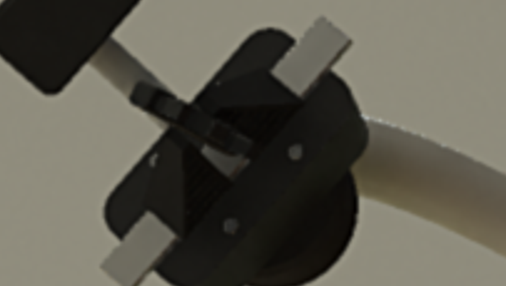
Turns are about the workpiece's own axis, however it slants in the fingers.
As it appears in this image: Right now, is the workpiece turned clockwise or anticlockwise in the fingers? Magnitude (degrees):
12° anticlockwise
